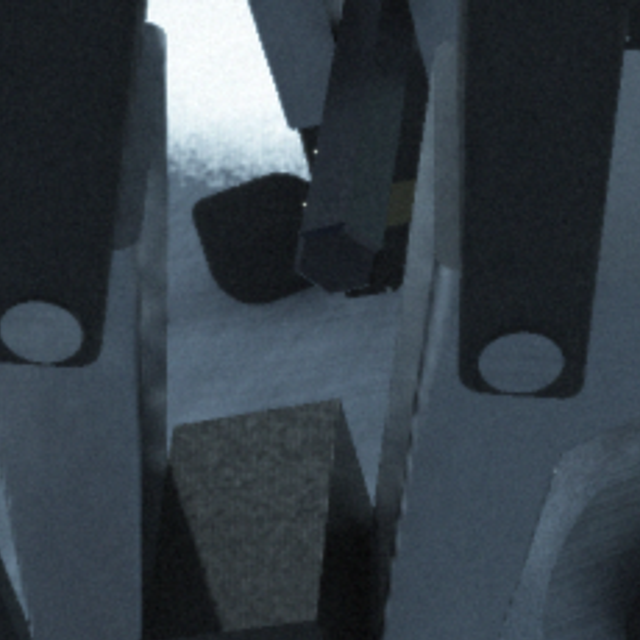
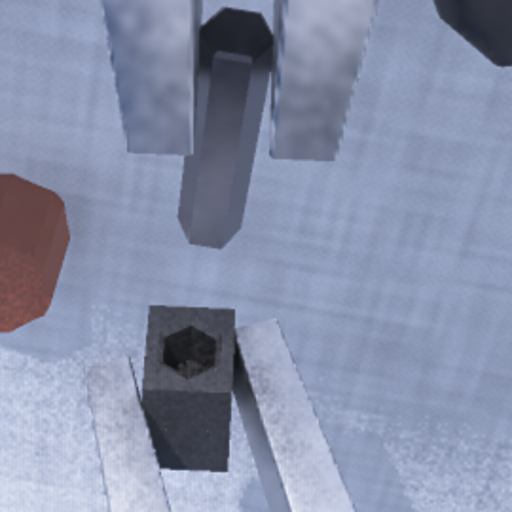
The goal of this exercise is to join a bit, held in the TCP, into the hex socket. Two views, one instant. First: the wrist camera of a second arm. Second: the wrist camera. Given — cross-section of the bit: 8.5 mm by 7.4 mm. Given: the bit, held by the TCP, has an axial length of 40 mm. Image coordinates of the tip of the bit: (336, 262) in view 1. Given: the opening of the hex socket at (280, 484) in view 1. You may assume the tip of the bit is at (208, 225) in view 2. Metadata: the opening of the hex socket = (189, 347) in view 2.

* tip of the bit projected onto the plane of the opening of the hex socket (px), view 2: (206, 349)
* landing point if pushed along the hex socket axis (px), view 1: (310, 479)
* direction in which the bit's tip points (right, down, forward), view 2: [-0.08, 0.60, 0.80]

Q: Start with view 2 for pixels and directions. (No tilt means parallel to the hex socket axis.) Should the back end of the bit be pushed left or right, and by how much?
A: Left, 4°

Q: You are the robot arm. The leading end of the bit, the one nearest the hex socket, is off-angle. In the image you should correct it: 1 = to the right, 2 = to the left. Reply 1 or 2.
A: 1

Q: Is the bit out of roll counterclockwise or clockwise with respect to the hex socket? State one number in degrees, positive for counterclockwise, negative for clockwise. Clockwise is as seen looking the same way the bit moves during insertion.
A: 24

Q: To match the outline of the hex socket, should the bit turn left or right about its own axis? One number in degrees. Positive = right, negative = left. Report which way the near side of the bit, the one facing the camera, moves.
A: -24
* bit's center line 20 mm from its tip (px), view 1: (359, 124)
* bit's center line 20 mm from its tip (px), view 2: (222, 136)
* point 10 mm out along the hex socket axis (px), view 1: (291, 405)

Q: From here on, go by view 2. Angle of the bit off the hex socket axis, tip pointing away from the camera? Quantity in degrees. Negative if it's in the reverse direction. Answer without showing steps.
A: 6
